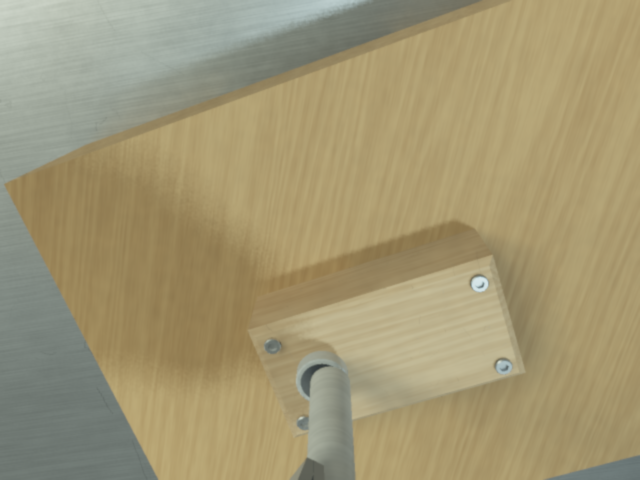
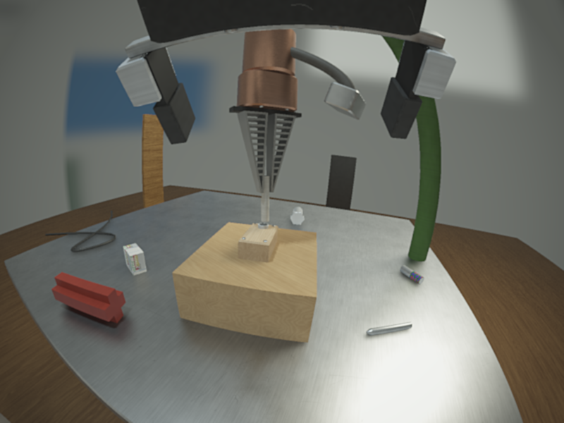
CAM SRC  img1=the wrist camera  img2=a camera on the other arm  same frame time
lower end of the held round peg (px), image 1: (330, 383)
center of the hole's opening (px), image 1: (322, 382)
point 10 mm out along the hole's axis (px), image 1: (321, 404)
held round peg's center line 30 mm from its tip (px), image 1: (330, 465)
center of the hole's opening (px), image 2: (263, 224)
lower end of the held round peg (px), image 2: (265, 220)
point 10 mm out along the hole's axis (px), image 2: (263, 217)
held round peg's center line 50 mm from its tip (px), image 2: (265, 182)
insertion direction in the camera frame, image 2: [-0.07, 0.95, 0.29]
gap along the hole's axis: 6.3 mm
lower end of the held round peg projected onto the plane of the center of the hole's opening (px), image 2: (264, 225)
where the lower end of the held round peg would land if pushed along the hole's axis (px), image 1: (330, 370)

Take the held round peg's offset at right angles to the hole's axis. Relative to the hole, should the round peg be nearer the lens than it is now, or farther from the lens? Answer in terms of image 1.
Farther

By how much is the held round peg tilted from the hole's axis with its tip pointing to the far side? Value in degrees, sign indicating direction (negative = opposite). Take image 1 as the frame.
-2

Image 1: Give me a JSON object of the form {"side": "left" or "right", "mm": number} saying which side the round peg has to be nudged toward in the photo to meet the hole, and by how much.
{"side": "left", "mm": 2.2}

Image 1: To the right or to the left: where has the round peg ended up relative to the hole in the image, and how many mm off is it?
To the right, 2.2 mm
